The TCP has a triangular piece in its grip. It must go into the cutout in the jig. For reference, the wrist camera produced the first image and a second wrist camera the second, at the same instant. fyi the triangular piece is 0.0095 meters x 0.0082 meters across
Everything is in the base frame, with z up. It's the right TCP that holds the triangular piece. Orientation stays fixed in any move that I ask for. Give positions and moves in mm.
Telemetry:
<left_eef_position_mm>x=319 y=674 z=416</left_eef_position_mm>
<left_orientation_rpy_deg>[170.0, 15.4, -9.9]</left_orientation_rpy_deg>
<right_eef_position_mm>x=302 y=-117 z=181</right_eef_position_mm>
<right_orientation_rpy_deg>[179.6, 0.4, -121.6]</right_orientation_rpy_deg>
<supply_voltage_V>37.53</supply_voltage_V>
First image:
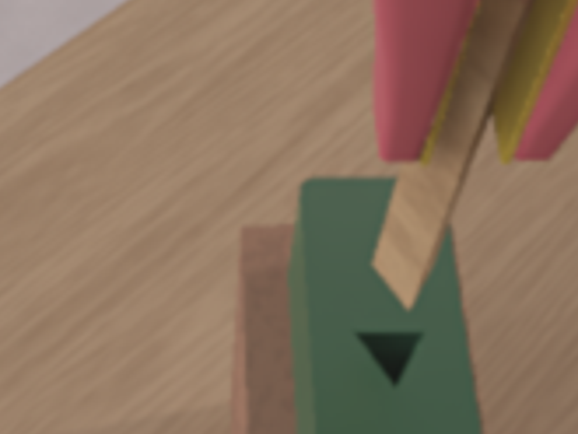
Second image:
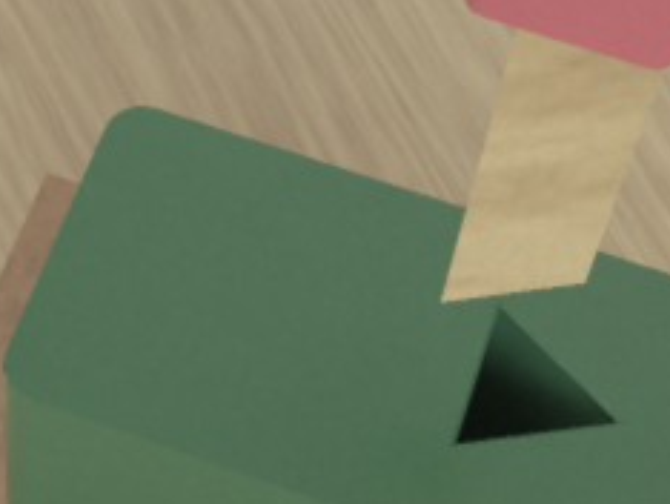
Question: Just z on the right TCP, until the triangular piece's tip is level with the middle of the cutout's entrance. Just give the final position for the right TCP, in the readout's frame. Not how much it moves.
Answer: x=302 y=-117 z=165

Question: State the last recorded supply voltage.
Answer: 37.53 V

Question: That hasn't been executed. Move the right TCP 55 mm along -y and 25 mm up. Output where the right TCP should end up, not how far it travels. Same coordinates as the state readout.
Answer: x=302 y=-172 z=206
